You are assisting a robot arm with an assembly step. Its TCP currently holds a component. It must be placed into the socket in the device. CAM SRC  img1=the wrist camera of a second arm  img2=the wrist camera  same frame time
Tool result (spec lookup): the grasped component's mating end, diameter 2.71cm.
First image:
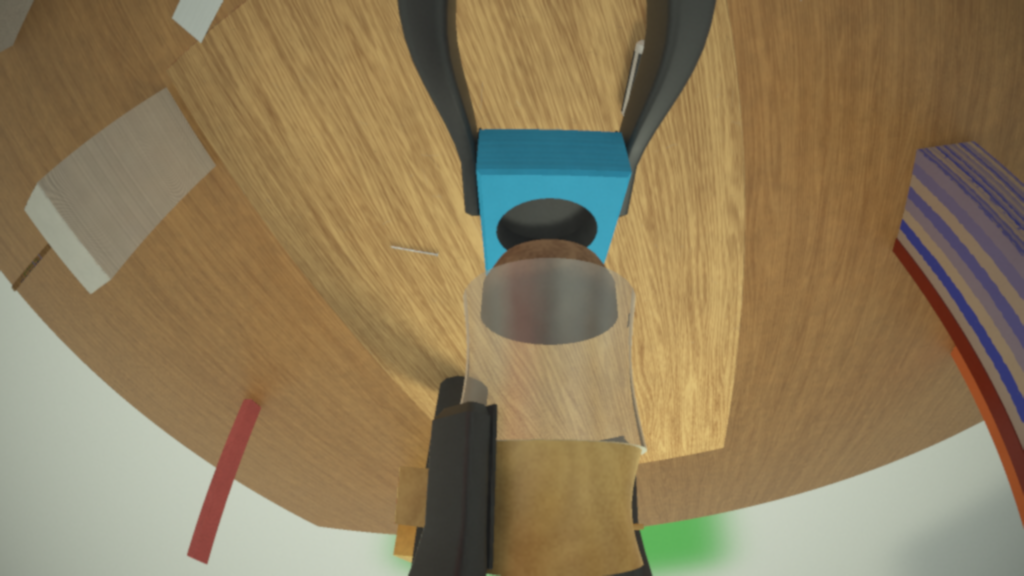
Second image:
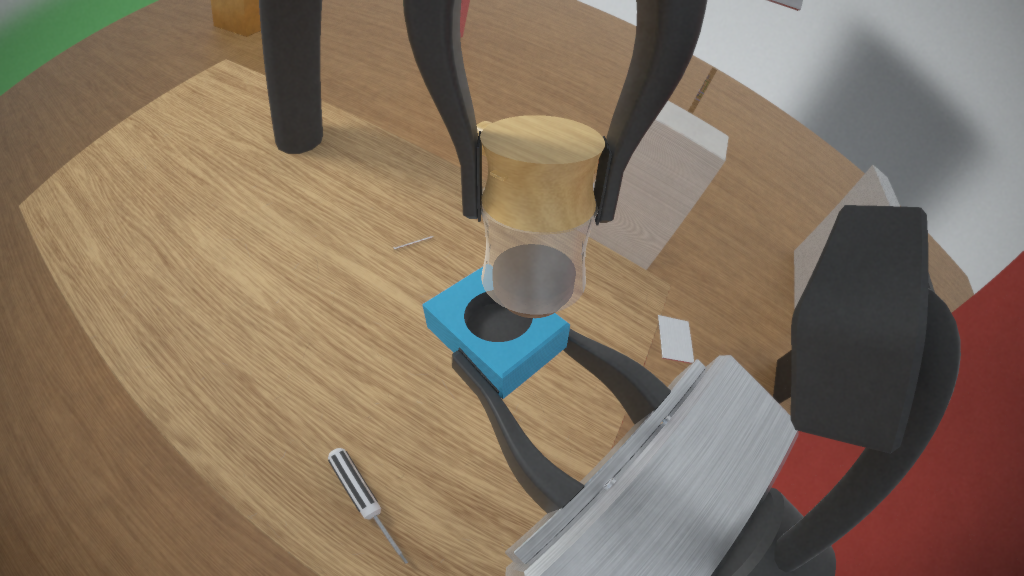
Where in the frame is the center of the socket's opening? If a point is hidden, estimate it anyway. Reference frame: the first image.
(547, 232)

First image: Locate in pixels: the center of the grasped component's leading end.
(549, 270)

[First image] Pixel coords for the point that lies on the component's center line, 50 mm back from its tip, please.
(546, 523)

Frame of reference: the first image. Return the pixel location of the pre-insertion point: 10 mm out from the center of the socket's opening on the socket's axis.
(548, 263)

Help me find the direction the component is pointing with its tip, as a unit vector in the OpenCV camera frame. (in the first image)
[0.04, -0.87, 0.49]

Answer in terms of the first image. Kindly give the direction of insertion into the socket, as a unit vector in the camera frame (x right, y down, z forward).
[0.00, -0.86, 0.51]

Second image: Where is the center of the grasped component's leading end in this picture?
(532, 294)

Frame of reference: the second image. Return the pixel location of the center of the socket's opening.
(498, 314)

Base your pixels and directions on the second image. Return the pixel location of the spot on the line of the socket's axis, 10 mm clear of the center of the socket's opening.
(498, 297)

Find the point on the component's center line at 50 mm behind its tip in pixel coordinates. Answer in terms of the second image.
(541, 160)

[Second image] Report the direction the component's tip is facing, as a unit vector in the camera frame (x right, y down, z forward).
[-0.02, 0.73, 0.68]

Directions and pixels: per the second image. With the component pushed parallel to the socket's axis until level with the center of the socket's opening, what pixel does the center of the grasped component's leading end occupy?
(530, 335)

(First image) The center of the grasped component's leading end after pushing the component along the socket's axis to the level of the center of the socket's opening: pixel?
(544, 191)

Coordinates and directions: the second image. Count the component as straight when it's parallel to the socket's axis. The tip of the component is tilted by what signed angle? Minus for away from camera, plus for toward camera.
+3°

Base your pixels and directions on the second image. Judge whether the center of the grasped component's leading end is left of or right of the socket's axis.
right

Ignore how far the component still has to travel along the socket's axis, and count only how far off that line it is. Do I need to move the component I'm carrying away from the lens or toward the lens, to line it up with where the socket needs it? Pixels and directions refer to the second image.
I need to move it away from the lens.

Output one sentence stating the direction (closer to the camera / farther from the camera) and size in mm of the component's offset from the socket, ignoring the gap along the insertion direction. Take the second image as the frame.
The component is 10.3 mm closer to the camera.

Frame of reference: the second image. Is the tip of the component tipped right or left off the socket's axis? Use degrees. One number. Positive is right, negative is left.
-1

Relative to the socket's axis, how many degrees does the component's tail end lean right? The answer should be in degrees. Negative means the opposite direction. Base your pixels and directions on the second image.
1

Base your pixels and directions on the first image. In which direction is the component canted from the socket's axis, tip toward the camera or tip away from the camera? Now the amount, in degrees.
toward, 1°

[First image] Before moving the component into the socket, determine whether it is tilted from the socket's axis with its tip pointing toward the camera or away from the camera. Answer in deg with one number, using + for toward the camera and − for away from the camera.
1
